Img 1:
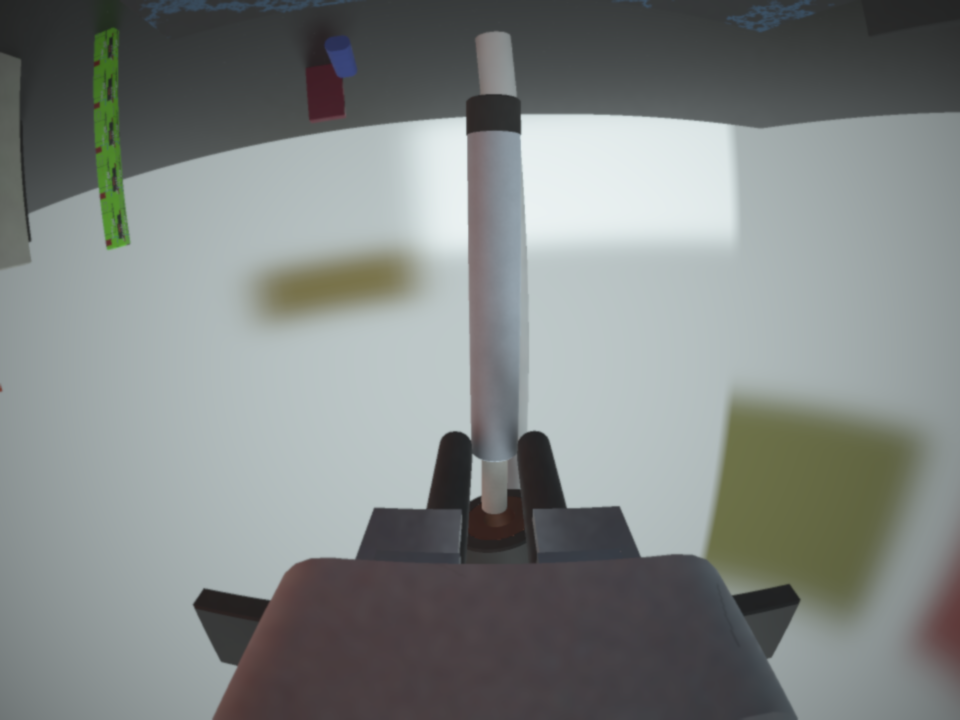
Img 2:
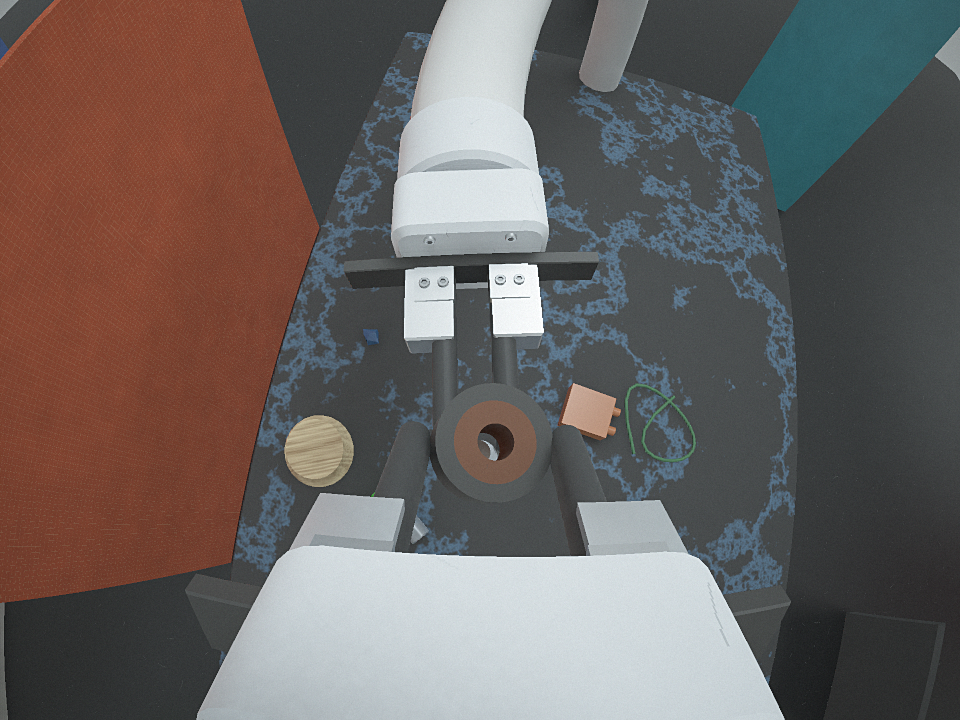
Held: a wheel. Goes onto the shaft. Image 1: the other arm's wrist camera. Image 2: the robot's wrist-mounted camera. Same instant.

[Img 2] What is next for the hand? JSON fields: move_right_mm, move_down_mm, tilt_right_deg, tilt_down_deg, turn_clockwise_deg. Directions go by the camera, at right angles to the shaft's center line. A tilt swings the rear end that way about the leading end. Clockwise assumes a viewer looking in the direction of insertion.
{"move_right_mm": -1.8, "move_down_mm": 0.4, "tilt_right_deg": -12, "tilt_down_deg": 1, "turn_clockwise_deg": 0}
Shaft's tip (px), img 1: (494,506)
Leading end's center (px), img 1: (499,516)
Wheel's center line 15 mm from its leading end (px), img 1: (507,548)
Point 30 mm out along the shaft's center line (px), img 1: (493,569)
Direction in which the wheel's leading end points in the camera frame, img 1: [-0.22, -0.93, -0.29]
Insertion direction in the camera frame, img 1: [-0.01, -0.95, -0.30]
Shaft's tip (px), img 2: (477,452)
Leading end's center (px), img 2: (483,449)
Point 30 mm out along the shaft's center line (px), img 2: (477,440)
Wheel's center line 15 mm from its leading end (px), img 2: (493,443)
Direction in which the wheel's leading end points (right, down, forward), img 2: [-0.21, 0.31, 0.93]
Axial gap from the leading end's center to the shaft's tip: 4 mm
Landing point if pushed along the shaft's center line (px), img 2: (483,451)
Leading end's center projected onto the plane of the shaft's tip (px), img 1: (499,507)
